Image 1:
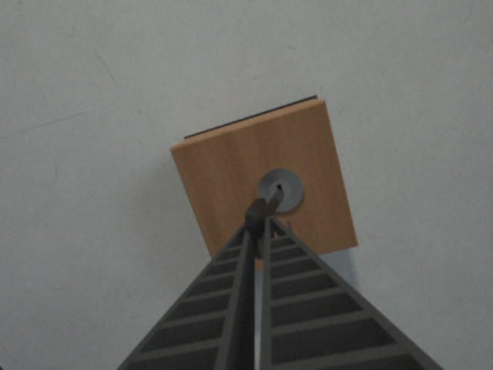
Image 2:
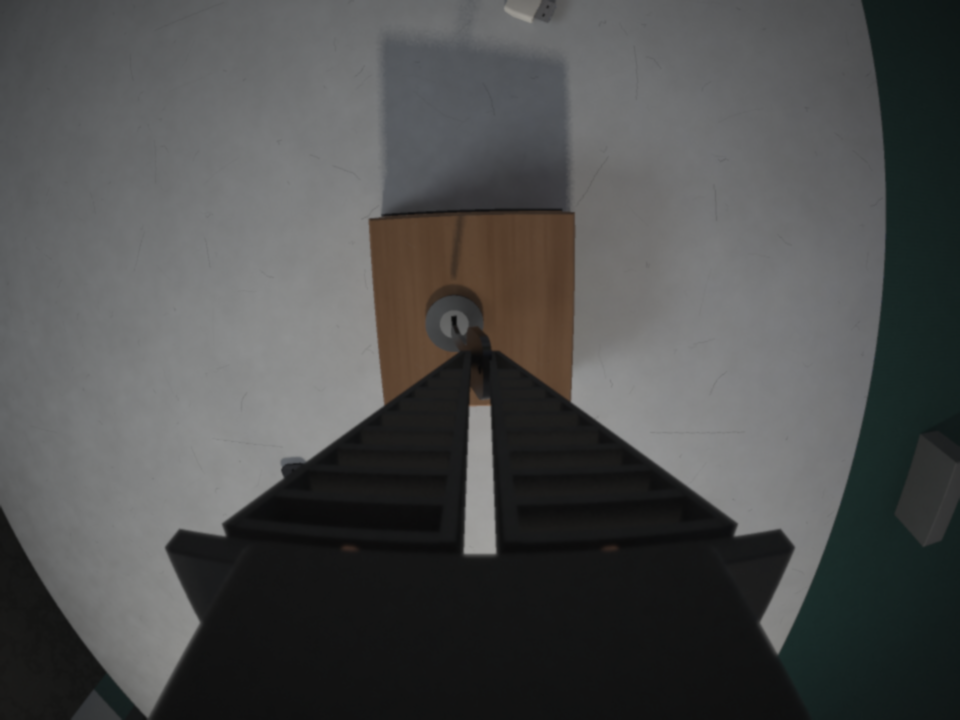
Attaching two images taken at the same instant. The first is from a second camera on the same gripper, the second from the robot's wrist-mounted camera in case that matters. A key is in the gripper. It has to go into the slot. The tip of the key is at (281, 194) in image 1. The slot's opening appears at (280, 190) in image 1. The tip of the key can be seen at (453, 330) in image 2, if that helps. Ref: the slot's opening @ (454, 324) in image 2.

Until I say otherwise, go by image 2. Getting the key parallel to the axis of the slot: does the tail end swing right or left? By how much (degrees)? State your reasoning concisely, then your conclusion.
Tip at (453, 330)
50 mm back along its center line: (481, 366)
If it were straight, that would be at (445, 365)
The difference has a component of 36.1 px right
At about 2.71 px/mm, that's 36.1 / 2.71 = 13.3 mm
Its tail end leans asin(13.3 / 50) = 15° that way, so its tip points left
=> Left, 15°
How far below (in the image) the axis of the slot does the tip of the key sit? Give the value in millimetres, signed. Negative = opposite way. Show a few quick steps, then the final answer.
Tip at (453, 330), slot at (454, 324)
Gap along the axis ≈ 9.6 mm
Pushed straight in, it lands at (454, 325)
Its miss has a component of 1.4 px down in the image
Scale that way ≈ 1.99 px/mm
Offset = 1.4 / 1.99 = 0.7 mm
=> 0.7
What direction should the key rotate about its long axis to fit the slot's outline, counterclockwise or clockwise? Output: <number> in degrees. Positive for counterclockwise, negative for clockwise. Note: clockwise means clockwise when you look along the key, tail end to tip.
2
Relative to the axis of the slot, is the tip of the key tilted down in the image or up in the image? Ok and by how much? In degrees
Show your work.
Tip at (453, 330)
50 mm back along its center line: (481, 366)
If it were straight, that would be at (445, 365)
The difference has a component of 2.7 px down in the image
At about 2.56 px/mm, that's 2.7 / 2.56 = 1.1 mm
Its tail end leans asin(1.1 / 50) = 1° that way, so its tip points up in the image
=> Up, 1°
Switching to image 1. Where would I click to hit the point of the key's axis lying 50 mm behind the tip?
(258, 232)
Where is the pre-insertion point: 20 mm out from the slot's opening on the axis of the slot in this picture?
(282, 201)
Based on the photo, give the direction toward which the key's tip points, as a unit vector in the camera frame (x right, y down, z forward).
[0.31, -0.32, 0.90]
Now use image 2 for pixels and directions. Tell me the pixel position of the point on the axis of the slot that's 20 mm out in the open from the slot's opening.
(451, 335)
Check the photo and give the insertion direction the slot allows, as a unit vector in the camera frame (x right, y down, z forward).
[0.00, -0.32, 0.95]
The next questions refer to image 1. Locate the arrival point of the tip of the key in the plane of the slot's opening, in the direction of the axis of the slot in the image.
(280, 189)
